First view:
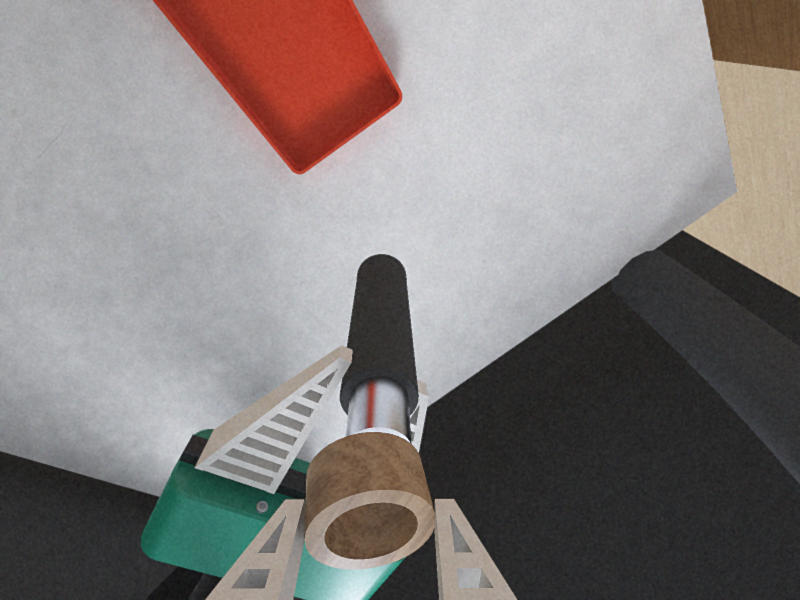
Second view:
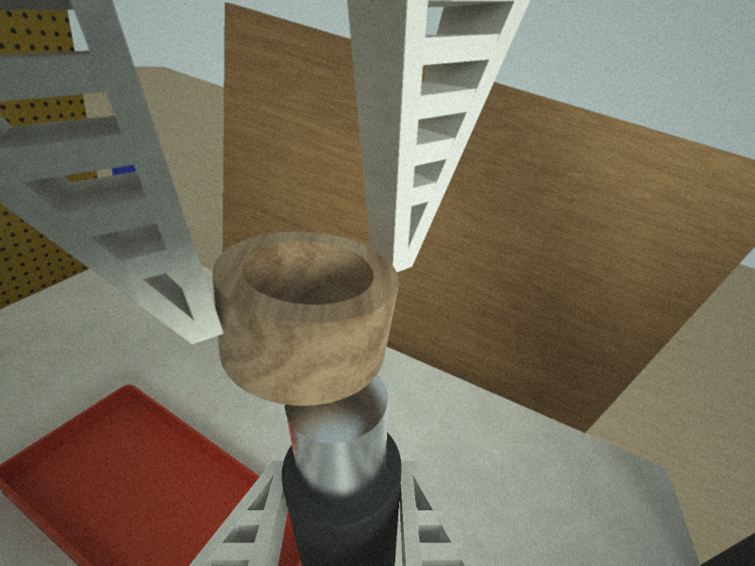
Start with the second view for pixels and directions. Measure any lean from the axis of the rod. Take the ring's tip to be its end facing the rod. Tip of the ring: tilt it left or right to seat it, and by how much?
Right by 8.3°

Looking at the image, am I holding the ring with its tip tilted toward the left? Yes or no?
Yes

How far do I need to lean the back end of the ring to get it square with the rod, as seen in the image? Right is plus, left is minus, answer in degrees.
-8.3°

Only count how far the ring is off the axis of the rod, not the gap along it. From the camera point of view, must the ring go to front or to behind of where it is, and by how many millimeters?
To front, 4.6 mm

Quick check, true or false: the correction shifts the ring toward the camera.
True

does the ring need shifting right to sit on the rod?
yes
